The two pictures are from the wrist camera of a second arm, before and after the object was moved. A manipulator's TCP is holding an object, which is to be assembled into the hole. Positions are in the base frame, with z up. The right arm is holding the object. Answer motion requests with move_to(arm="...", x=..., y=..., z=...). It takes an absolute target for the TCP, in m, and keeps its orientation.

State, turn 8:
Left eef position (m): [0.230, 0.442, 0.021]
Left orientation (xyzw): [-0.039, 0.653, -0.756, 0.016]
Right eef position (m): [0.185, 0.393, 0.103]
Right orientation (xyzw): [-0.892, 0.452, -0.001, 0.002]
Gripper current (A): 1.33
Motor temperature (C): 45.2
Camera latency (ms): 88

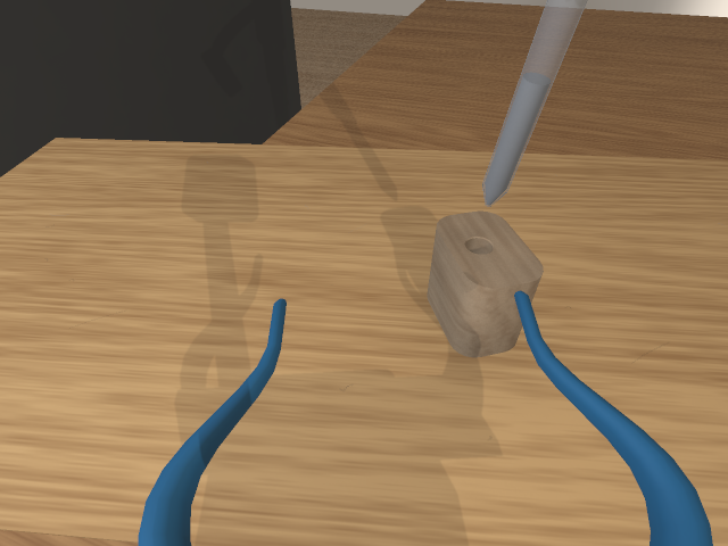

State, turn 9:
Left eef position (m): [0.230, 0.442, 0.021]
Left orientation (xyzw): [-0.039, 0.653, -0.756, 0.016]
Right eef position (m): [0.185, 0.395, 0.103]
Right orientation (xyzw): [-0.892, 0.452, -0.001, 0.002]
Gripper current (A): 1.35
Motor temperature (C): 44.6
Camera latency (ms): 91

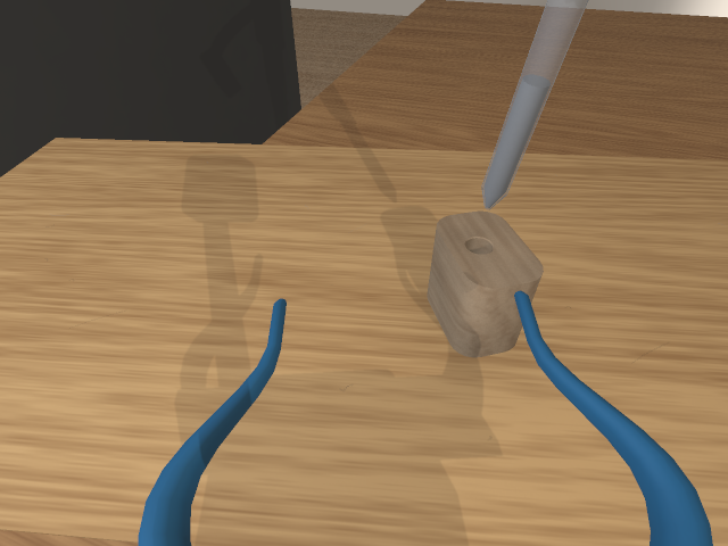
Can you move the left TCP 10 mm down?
move_to(arm="left", x=0.230, y=0.442, z=0.011)
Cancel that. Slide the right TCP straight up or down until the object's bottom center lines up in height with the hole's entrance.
move_to(arm="right", x=0.185, y=0.395, z=0.086)
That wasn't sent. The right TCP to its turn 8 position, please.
move_to(arm="right", x=0.185, y=0.393, z=0.103)
